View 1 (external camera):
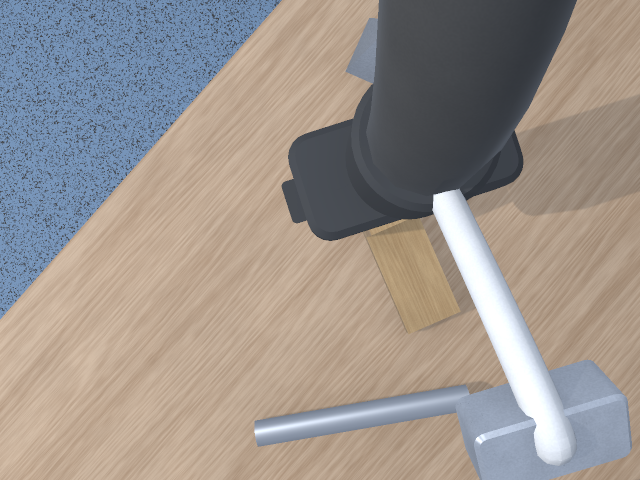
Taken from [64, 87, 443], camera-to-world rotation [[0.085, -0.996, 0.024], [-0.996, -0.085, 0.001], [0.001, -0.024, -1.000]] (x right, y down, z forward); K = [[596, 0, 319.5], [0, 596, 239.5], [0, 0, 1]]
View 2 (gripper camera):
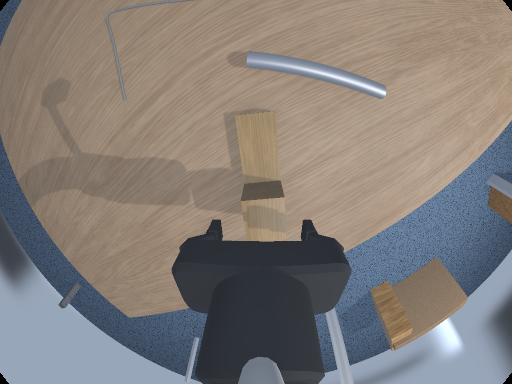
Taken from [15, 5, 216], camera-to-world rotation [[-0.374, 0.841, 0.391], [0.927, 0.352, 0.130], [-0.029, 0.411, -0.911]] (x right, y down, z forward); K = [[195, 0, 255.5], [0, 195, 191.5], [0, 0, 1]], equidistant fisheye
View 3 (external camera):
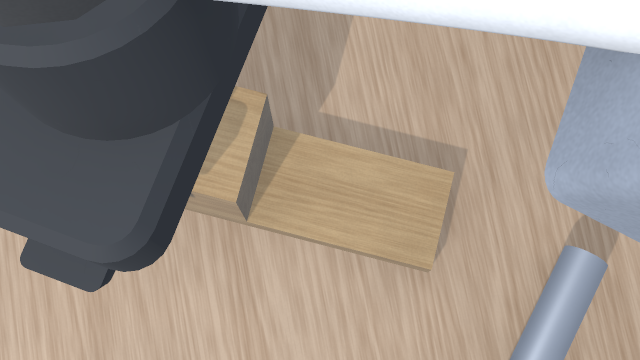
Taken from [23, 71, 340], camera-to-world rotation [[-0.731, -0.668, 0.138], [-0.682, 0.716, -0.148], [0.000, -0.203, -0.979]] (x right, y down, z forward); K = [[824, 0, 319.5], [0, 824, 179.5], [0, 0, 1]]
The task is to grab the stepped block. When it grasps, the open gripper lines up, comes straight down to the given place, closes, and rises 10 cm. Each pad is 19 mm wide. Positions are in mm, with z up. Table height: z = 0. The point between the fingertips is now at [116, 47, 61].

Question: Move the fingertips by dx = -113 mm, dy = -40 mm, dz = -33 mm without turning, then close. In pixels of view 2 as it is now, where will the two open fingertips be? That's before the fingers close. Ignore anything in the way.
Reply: [227, 99] and [310, 100]

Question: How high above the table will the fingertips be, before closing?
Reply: 29 mm

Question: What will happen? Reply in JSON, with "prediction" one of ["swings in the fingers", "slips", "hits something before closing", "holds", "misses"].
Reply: {"prediction": "misses"}

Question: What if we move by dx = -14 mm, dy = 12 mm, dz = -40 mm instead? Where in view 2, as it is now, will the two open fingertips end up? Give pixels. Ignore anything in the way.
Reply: [241, 202] and [309, 202]

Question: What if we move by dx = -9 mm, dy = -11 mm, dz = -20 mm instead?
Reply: [218, 207] and [293, 208]
